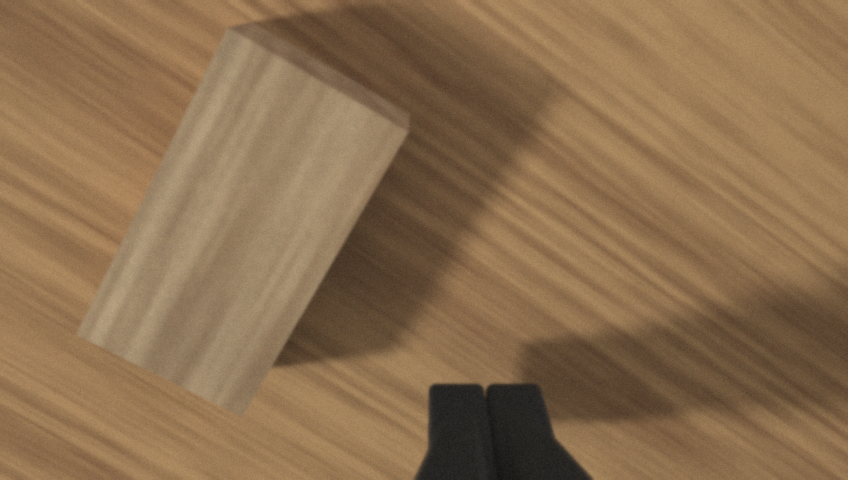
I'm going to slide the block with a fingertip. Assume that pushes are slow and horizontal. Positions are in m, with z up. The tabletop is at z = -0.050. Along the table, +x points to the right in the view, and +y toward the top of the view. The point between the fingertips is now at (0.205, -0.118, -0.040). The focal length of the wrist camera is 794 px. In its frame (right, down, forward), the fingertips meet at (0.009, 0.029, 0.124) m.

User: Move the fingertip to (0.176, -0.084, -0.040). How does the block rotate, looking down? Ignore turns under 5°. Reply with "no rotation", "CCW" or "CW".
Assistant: CCW

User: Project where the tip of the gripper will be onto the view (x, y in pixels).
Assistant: (285, 214)
